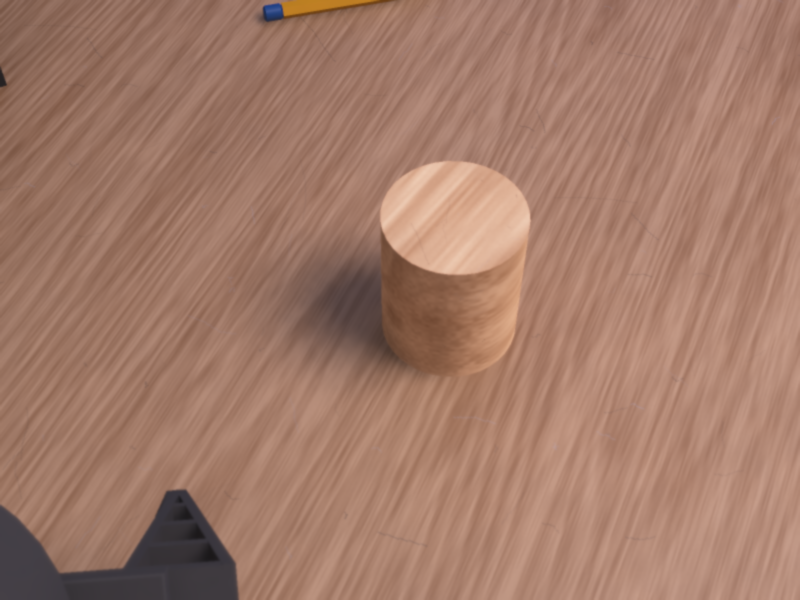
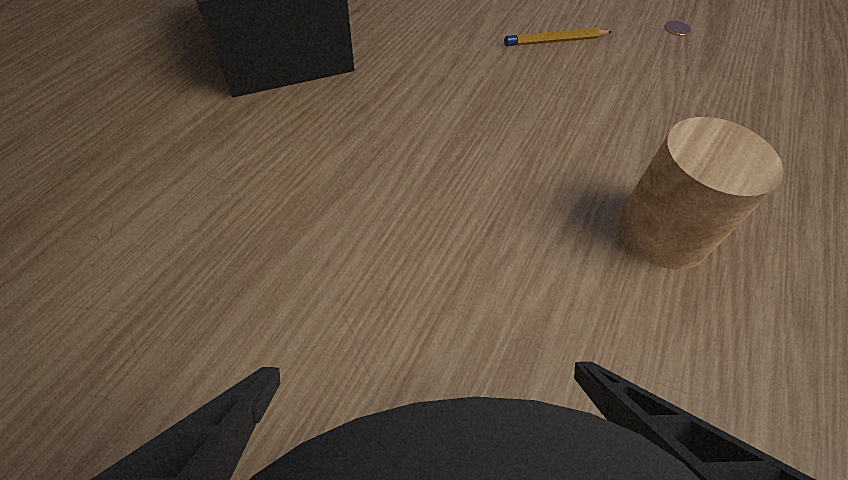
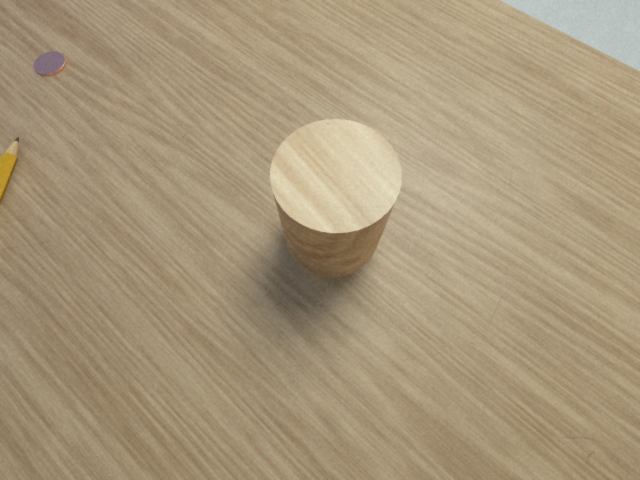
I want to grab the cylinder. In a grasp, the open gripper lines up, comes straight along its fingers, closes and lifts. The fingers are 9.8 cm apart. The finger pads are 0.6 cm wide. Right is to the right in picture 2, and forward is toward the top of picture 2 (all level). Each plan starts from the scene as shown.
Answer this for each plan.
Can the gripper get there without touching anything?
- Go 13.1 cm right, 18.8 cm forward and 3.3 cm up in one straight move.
Yes
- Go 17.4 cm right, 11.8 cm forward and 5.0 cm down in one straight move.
No
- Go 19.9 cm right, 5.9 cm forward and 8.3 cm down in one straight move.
No
